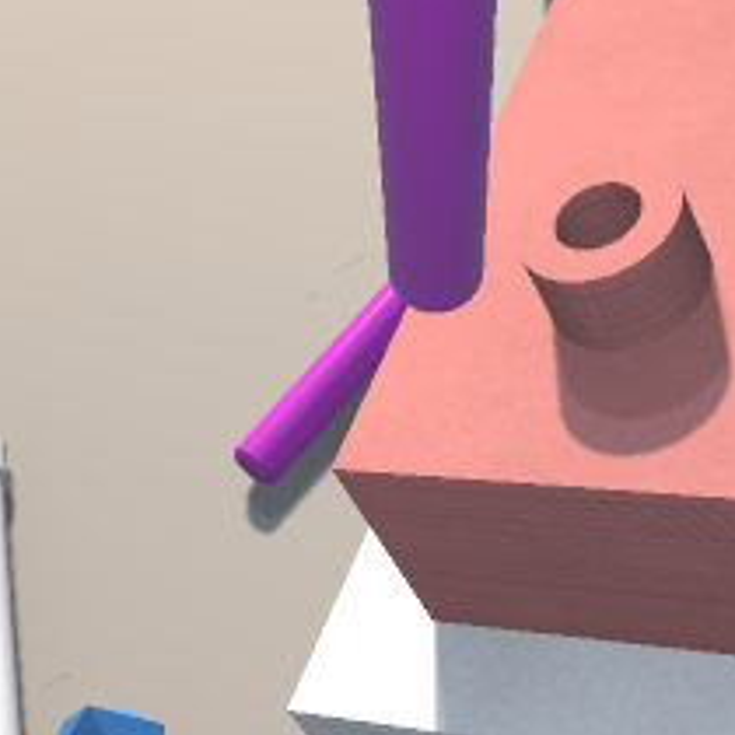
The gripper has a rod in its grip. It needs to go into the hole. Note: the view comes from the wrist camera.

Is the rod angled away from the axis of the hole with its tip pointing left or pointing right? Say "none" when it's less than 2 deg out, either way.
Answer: Left

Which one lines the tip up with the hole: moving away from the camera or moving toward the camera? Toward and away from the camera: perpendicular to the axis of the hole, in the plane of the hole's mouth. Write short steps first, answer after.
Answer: Tip at x=435, y=272, hole at x=597, y=216
Gap along the axis ≈ 18.0 mm
Pushed straight in, it lands at x=515, y=414
Its miss has a component of 138.5 px toward the camera
Scale that way ≈ 7.75 px/mm
Offset = 138.5 / 7.75 = 17.9 mm
Answer: Away

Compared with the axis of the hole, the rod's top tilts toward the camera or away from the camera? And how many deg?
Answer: Toward, 32 deg
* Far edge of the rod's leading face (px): x=424, y=239
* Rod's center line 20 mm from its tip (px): x=434, y=174
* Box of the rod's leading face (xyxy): [399, 237, 472, 306]
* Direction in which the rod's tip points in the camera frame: [0.00, 0.29, 0.96]
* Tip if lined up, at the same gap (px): x=529, y=70
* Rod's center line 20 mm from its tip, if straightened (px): x=333, y=88
